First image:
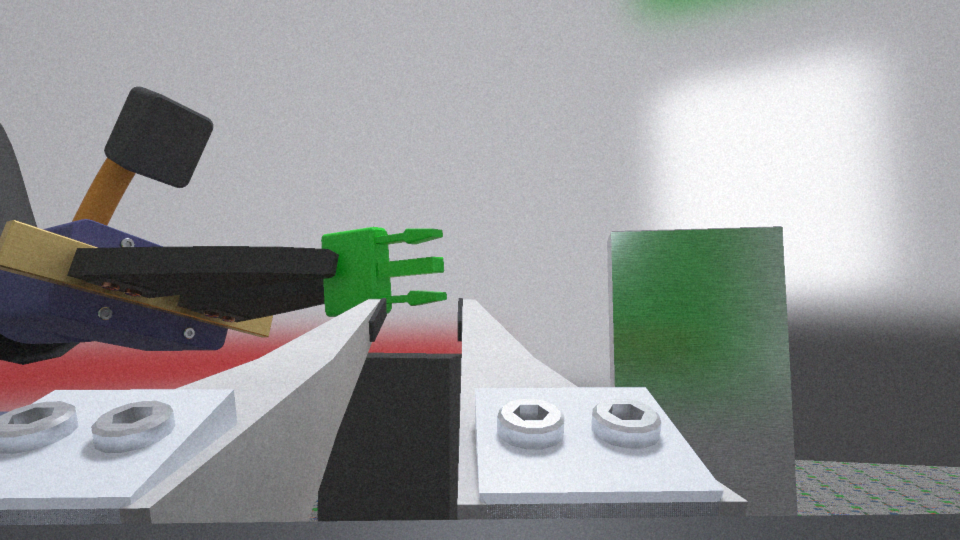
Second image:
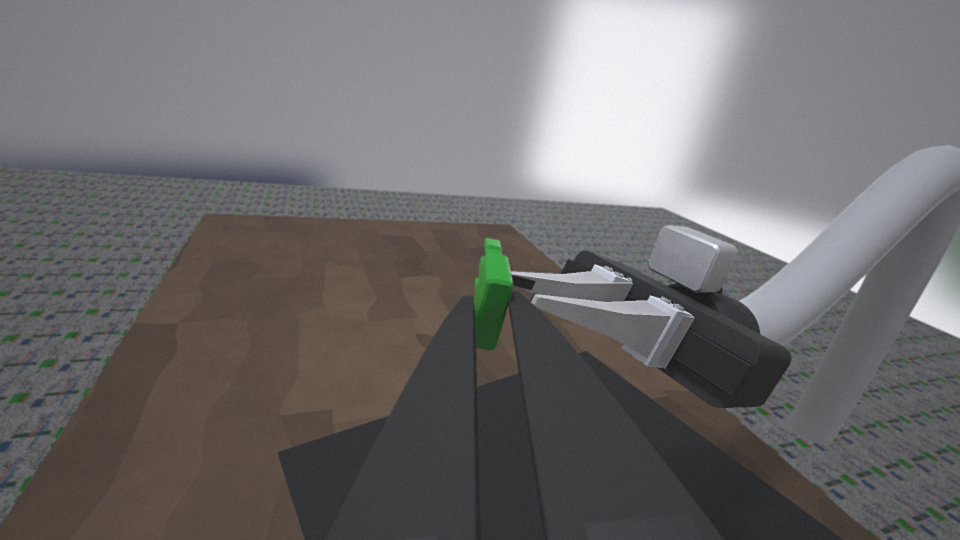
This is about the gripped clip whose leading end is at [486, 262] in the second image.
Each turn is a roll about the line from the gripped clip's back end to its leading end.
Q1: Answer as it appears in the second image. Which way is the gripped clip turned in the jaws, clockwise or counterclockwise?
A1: clockwise

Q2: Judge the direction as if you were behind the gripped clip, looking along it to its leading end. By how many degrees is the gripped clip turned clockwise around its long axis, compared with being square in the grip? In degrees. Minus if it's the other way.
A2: 18.3

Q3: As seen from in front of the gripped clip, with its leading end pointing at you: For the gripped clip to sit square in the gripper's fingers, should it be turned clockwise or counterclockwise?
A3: clockwise

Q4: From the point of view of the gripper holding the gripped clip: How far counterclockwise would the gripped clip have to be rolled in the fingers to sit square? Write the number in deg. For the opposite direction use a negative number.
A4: 18.3
